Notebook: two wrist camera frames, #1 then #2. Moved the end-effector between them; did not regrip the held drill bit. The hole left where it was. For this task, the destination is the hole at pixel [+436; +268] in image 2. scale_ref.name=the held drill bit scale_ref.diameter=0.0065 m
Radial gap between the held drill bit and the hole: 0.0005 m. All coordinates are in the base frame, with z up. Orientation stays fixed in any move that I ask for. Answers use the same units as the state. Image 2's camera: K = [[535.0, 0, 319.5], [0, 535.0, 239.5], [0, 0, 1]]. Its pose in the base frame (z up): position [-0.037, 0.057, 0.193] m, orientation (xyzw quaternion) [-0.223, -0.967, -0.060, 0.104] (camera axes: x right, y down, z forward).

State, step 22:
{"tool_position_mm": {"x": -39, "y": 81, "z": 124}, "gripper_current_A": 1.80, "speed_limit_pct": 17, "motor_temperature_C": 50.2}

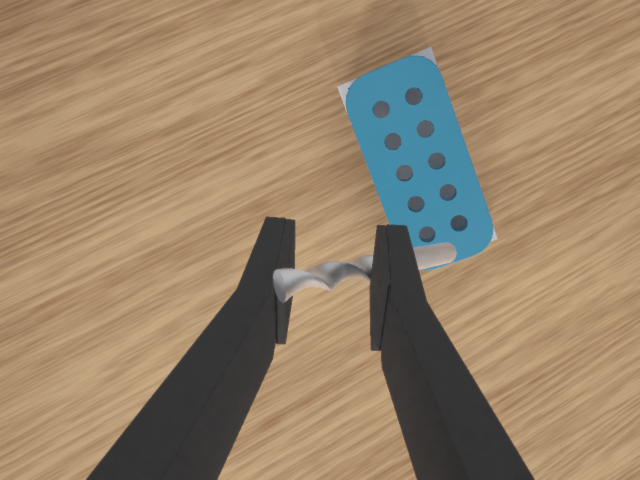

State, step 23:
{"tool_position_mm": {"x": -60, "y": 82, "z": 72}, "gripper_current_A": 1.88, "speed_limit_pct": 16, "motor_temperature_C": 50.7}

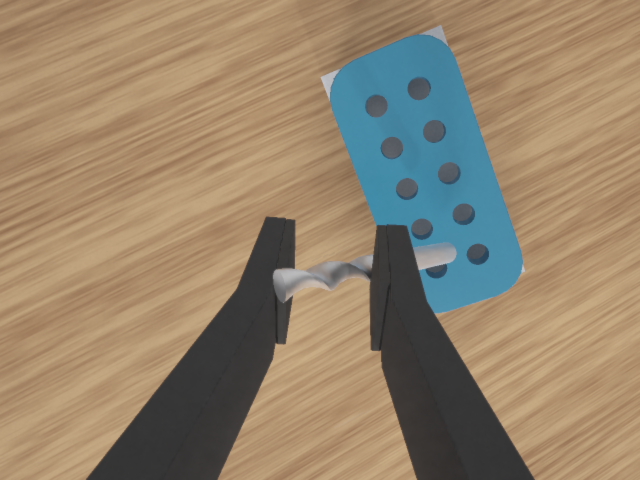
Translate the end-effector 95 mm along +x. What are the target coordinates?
{"x": 35, "y": 82, "z": 72}
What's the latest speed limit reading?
16%
